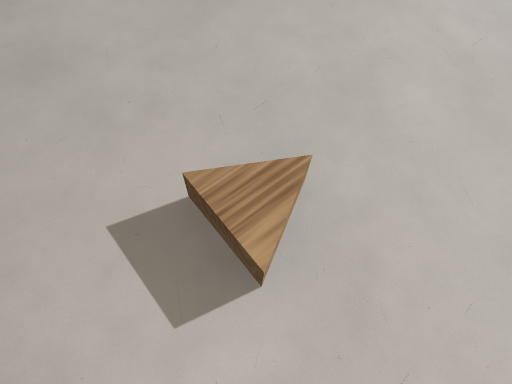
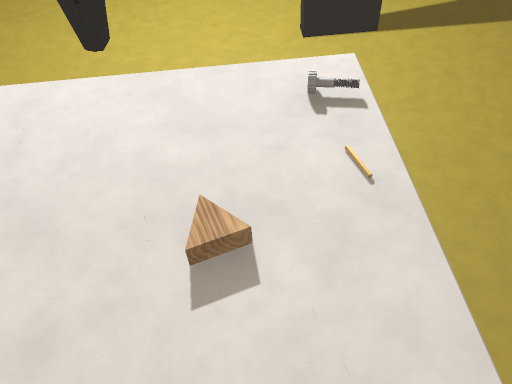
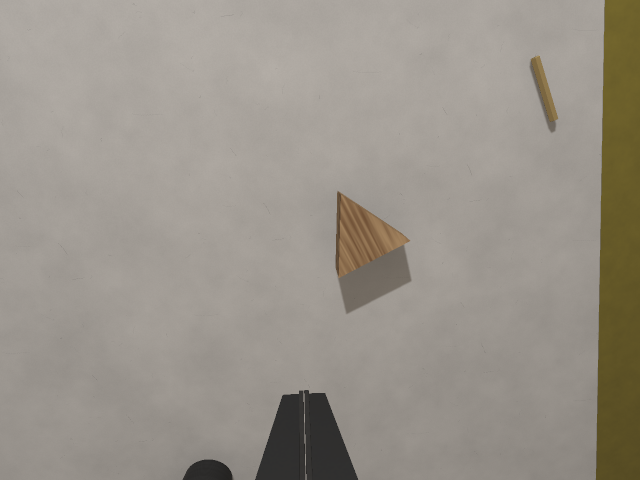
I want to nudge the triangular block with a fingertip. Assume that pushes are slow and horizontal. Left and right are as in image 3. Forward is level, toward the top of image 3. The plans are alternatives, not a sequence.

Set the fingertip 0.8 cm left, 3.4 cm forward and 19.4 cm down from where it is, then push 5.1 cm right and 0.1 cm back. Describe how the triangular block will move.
It slides, and turns clockwise by about 30° (seen from above).

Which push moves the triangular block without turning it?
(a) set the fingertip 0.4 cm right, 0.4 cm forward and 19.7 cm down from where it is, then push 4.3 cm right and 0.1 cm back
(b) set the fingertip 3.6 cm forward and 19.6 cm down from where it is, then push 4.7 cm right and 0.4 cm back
(a)

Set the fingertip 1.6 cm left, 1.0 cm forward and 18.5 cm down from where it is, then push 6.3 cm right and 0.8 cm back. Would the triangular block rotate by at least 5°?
No.

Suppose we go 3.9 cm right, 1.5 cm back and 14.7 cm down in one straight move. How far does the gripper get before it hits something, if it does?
All the way
